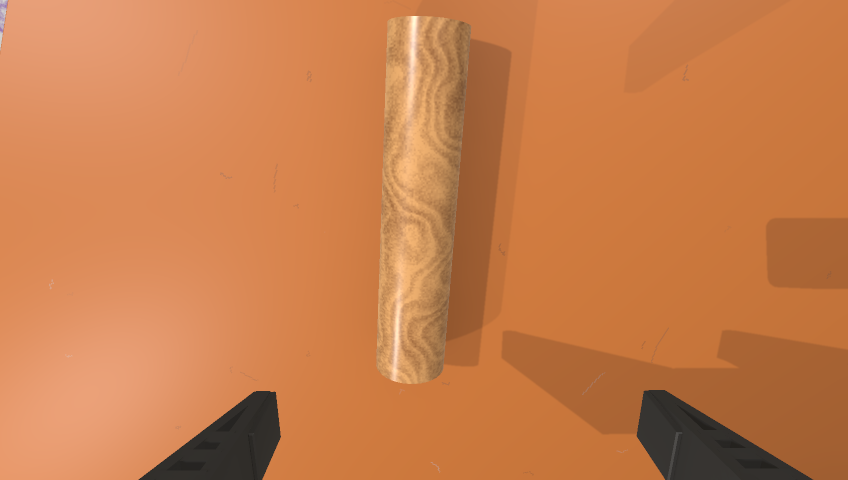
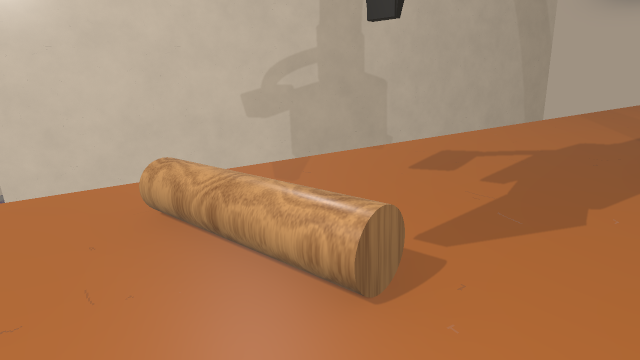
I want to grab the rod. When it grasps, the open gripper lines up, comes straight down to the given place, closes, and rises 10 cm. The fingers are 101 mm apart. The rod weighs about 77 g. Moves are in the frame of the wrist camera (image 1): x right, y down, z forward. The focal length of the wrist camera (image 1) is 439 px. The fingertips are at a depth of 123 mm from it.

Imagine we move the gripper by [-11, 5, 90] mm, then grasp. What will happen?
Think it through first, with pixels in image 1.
Open fingertips: [318, 350] and [526, 349]
Their height above the table: 16 mm
Way in: clear.
The fingers overlap it by 17 mm from their tips.
Width at the pads: 32 mm
Once gripped, the pads press on it head-on.
Weight: about 77 g
Center of mass: [418, 212], 70 mm horizontally from the middle of where it's gripped
The pads can hold that.
Answer: It's held firmly, and lifts cleanly.
